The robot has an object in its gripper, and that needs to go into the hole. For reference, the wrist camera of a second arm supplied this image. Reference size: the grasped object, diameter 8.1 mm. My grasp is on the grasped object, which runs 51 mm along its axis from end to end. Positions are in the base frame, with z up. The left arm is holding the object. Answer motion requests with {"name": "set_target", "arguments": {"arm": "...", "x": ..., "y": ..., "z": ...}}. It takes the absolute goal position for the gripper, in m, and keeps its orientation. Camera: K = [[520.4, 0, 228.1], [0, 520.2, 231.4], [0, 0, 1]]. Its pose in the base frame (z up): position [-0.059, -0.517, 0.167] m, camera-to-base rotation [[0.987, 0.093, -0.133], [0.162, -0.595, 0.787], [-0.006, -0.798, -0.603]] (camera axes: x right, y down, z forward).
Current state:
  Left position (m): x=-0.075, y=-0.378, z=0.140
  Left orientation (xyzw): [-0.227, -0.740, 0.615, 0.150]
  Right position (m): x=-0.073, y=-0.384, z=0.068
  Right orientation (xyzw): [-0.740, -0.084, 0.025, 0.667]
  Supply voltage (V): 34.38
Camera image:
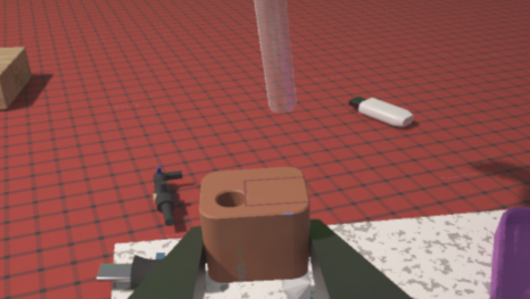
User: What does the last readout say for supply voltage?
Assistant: 34.38 V
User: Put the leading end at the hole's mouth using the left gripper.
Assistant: {"name": "set_target", "arguments": {"arm": "left", "x": -0.087, "y": -0.402, "z": 0.121}}
